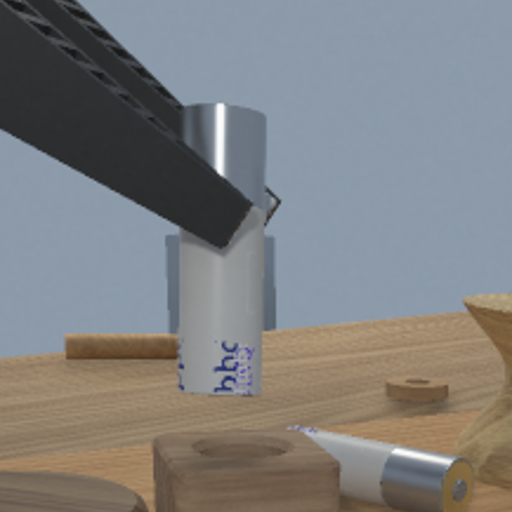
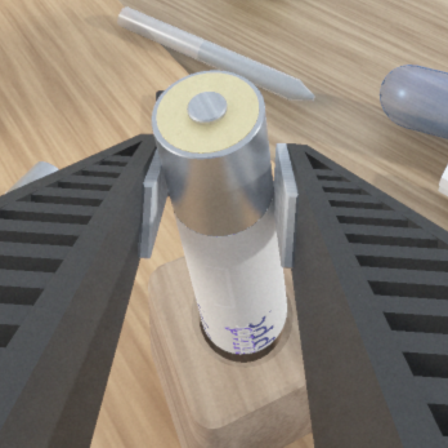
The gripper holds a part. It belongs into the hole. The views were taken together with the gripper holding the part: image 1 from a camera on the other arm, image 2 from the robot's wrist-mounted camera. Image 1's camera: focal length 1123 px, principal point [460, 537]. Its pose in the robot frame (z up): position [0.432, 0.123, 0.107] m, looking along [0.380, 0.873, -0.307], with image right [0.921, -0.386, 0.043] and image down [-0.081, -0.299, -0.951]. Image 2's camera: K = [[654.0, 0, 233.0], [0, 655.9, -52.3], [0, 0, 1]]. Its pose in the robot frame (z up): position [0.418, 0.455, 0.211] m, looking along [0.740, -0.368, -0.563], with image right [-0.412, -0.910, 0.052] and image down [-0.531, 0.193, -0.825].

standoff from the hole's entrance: 13.5 mm
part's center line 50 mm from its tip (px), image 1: [223, 195]
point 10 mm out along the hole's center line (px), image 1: [242, 408]
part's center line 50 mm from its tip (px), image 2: [220, 178]

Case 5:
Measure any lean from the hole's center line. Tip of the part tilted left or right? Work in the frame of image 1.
Left

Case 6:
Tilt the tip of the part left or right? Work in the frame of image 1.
Right
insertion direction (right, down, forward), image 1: [-0.04, 0.95, 0.31]
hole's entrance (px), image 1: [243, 446]
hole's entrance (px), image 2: [242, 312]
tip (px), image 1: [219, 394]

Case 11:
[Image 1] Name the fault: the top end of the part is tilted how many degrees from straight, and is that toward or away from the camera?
9 degrees away from the camera

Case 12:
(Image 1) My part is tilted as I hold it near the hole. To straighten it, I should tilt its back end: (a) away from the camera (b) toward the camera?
b

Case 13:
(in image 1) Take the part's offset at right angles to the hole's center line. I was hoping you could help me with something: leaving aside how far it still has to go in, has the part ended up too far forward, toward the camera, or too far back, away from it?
back

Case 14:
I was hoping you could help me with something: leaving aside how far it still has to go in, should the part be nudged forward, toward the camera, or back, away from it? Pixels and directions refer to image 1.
forward
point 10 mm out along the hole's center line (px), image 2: [244, 291]

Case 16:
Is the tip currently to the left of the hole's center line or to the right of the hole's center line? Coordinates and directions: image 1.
left
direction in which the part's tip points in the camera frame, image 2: [0.10, 0.82, 0.56]
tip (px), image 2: [243, 308]
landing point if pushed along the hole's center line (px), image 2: [240, 335]
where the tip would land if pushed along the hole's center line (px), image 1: [221, 445]

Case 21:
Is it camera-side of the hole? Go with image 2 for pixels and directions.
Yes.

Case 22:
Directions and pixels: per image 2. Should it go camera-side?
No.
